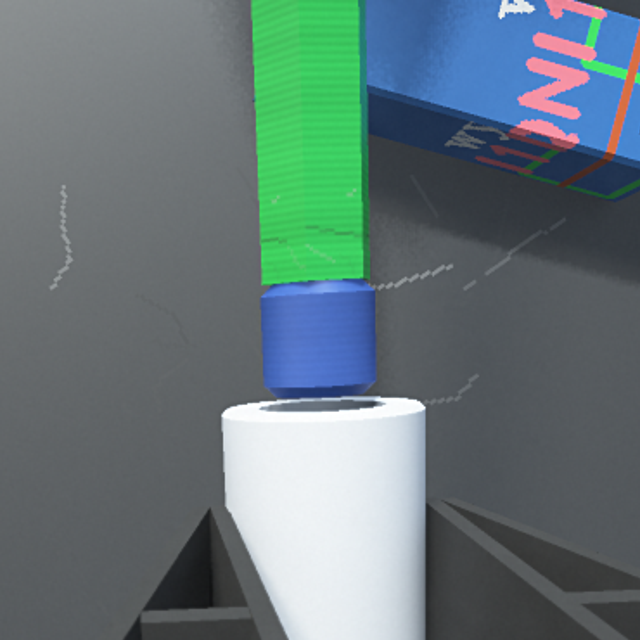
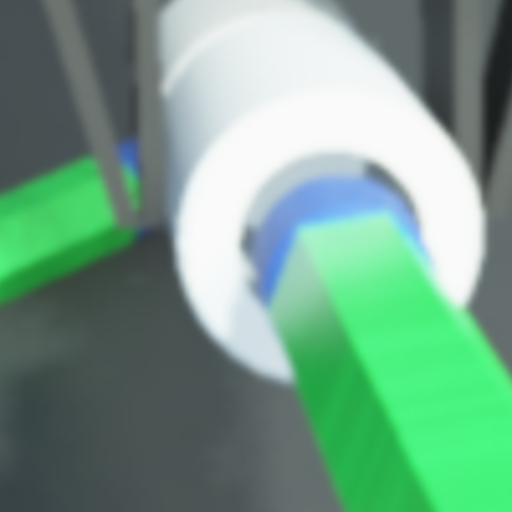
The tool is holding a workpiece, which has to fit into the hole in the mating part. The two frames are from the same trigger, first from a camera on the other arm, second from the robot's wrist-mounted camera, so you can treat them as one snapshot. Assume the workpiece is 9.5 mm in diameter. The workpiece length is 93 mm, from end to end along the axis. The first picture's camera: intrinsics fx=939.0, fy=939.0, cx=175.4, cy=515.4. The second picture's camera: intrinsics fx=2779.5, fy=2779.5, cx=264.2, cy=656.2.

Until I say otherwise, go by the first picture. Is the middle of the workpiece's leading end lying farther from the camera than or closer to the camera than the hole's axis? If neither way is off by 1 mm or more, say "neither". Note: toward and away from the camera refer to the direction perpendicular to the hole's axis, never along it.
neither
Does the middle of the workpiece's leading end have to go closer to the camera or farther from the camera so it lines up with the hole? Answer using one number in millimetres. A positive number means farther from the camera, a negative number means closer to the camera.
0
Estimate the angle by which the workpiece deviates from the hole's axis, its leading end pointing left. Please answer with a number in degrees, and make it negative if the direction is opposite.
0
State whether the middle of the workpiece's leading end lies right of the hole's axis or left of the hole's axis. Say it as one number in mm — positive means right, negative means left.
0
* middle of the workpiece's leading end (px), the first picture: (319, 394)
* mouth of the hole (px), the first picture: (321, 405)
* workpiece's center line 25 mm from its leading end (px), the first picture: (311, 79)
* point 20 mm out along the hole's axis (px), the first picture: (316, 156)
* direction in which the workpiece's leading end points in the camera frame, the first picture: [0.06, 0.98, 0.20]
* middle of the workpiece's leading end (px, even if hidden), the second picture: (333, 255)
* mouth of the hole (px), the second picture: (331, 242)
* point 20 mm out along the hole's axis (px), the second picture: (377, 333)
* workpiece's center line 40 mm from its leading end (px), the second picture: (446, 471)
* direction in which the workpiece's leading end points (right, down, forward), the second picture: [-0.10, -0.36, 0.93]
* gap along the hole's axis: 1 mm
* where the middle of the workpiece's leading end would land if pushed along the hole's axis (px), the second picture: (331, 251)
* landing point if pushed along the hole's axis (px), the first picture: (320, 405)
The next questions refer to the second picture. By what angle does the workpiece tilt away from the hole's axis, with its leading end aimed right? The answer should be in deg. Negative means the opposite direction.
0
